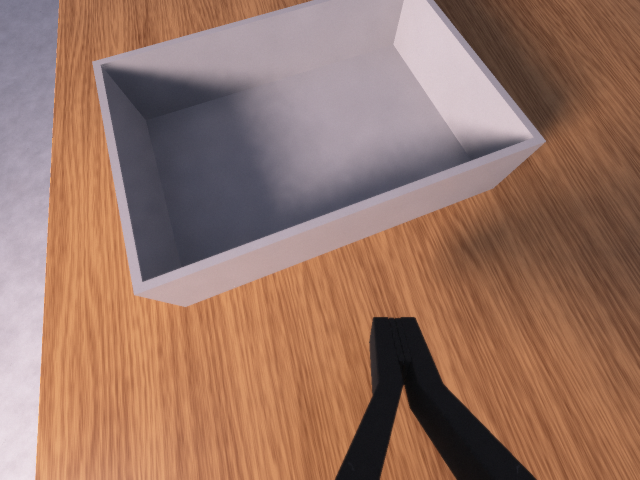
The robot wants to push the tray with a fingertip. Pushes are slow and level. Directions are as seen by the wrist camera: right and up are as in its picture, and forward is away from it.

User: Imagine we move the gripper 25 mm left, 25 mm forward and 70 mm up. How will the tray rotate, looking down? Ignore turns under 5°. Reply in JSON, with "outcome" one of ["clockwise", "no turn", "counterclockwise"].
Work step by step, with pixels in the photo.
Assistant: The push goes from (391, 330) to (328, 172).
In the photo, it goes mostly up.
The center of mass is at (306, 138). Projected to the push's height, it's at (304, 111).
The push's line passes through the center of mass.
Pushing up, through the center of mass, slides it with almost no turn.
Answer: {"outcome": "no turn"}

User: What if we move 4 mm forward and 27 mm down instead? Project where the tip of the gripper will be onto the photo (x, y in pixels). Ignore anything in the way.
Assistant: (389, 391)

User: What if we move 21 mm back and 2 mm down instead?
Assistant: (407, 356)

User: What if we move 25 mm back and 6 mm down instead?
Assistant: (411, 373)
